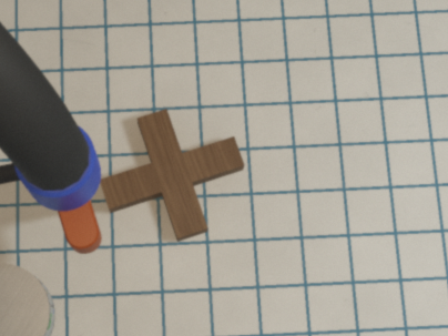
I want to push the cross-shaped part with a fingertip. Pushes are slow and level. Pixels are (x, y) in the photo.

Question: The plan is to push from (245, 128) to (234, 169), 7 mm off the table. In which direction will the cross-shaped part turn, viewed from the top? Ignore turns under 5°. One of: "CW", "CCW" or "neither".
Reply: CW
